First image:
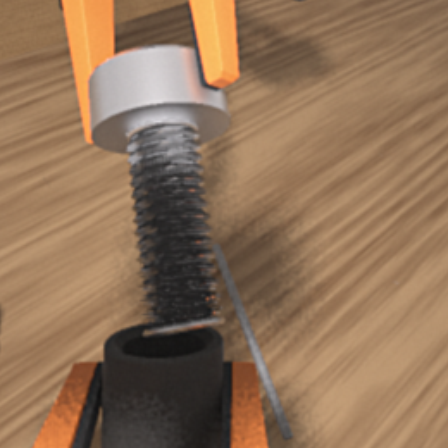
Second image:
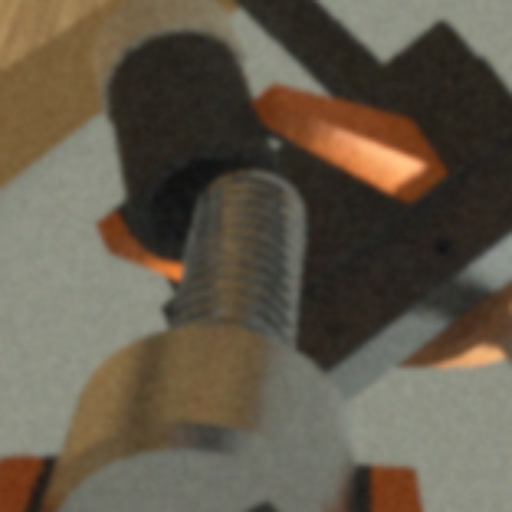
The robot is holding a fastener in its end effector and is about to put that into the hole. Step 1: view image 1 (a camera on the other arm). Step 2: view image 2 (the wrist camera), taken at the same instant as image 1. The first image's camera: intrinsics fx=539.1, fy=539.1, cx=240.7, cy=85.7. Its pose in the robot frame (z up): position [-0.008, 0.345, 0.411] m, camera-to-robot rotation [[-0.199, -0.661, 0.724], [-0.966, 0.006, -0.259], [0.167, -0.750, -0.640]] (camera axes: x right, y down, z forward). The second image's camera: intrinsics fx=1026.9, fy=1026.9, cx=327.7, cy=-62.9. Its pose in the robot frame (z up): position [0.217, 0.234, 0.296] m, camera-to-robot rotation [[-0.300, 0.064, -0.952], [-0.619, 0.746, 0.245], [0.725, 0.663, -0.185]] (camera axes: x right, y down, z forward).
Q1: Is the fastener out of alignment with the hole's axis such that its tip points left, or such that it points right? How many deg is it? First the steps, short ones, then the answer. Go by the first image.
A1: Tip at (185, 331)
50 mm back along its center line: (162, 133)
If it were straight, that would be at (187, 118)
The difference has a component of 25.4 px left
At about 3.88 px/mm, that's 25.4 / 3.88 = 6.5 mm
Its tail end leans asin(6.5 / 50) = 7° that way, so its tip points right
=> 7° right
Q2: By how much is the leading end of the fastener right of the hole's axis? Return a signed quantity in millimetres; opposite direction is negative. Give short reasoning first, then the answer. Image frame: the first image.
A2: Tip at (185, 331), hole at (164, 339)
Gap along the axis ≈ 3.3 mm
Pushed straight in, it lands at (185, 345)
Its miss has a component of 20.7 px right
Scale that way ≈ 4.23 px/mm
Offset = 20.7 / 4.23 = 4.9 mm
=> +4.9
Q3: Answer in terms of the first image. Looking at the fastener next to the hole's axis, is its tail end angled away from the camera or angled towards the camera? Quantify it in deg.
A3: 19° away
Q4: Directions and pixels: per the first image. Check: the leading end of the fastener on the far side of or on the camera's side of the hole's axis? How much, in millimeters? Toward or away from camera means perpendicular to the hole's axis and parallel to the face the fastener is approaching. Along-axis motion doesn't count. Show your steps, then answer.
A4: The first image: tip at (185, 331), hole at (164, 339)
The second image: tip at (252, 214), hole at (209, 207)
Let g be the gap along the axis, d the offset away from the first image's camera, and s the offset to the right in the first image
s ≈ 4.9 mm
In the first image it looks 1.5 mm out along the axis: 0.95 g + 0.32 d - 0.01 s = 1.5
In the second image it looks 3.4 mm out along the axis: 0.7 g - 0.59 d - 0.4 s = 3.4
Solving: g = 3.4 mm, d = -5.1 mm
=> 5.1 mm to the camera's side
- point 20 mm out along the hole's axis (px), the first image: (165, 254)
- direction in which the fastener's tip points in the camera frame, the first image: [0.17, 0.90, -0.41]
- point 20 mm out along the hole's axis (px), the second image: (233, 291)
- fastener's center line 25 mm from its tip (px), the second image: (235, 309)
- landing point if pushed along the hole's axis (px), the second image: (248, 201)
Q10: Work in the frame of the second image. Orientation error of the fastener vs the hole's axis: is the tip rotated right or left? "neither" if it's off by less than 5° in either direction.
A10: right
